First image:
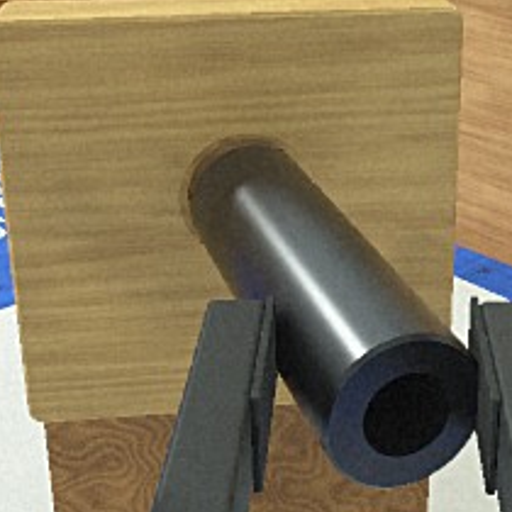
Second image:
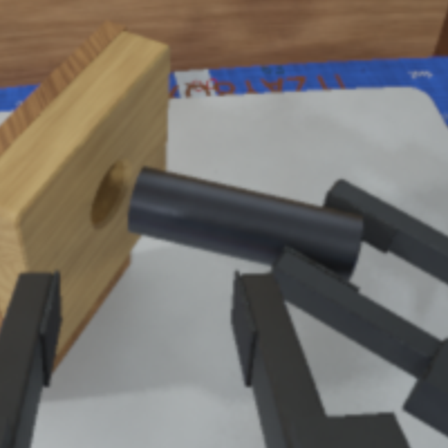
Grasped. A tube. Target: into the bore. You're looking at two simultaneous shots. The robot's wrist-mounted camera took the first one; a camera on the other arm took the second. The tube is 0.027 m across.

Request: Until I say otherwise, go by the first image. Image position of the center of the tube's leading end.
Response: [250, 202]
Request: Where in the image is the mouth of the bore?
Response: [248, 197]
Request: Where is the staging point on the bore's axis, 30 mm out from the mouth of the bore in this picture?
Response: [256, 252]
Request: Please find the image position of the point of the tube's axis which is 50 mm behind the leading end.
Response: [325, 304]
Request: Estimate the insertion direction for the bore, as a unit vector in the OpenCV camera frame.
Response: [-0.13, -0.35, 0.93]
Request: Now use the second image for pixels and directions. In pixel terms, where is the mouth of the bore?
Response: [111, 194]
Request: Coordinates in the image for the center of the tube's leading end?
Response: [137, 199]
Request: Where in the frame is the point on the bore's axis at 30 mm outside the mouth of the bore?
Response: [177, 222]
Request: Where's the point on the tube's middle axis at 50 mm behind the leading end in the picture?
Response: [262, 228]
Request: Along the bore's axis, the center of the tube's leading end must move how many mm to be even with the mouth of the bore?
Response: 12.2 mm
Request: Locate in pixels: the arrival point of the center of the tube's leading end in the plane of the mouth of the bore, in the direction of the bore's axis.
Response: [111, 187]
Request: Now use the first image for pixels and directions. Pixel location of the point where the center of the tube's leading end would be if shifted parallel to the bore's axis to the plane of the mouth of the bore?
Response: [247, 182]
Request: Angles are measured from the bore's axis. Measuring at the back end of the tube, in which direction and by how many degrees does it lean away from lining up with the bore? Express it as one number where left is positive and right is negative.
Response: -12.4°
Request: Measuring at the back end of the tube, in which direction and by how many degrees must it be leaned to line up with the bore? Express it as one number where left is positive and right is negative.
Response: +12.4°
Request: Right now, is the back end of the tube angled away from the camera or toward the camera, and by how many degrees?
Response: Away from the camera, 1.6 degrees
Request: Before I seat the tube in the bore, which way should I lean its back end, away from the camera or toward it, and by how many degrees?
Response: Toward the camera, by 1.6 degrees.
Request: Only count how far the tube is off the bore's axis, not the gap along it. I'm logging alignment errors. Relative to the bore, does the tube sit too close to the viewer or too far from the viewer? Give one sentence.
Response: It sits too close to the viewer.
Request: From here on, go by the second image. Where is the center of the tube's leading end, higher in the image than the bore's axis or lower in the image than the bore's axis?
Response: Higher
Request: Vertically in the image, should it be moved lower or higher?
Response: Lower
